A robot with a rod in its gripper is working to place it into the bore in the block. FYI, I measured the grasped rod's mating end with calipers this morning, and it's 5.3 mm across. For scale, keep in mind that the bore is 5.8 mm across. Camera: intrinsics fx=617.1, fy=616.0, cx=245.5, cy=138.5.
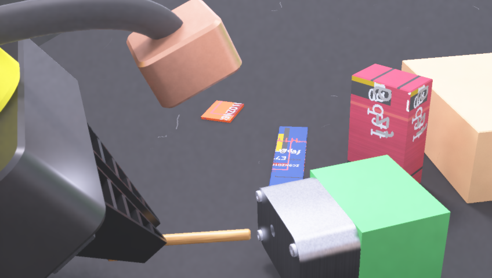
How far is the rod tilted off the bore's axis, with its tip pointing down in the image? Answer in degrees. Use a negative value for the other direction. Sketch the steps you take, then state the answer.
Tip at [250, 234]
30 mm back along its center line: [187, 238]
If it were straight, that would be at [189, 248]
The difference has a component of 9.7 px up in the image
At about 2.15 px/mm, that's 9.7 / 2.15 = 4.5 mm
Its tail end leans asin(4.5 / 30) = 9° that way, so its tip points down in the image
=> +9
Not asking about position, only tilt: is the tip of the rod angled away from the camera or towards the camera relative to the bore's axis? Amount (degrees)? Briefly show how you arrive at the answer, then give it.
If it were straight, the rod would be seen about 76° from end-on
It's seen about 90° from end-on
Its tail end leans 90 - 76 = 14° away from the camera, so its tip points towards the camera
=> 14° towards
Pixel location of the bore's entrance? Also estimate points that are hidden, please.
[272, 230]
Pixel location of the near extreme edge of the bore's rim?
[274, 230]
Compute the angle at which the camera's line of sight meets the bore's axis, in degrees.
74
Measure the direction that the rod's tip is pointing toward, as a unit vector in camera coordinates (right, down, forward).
[1.00, -0.06, 0.01]
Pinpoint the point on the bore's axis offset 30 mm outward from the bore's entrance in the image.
[212, 243]
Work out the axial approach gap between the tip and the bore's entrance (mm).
11.2
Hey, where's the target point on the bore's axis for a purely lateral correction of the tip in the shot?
[250, 235]
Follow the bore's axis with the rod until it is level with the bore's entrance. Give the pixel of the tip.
[272, 229]
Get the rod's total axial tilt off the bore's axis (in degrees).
16
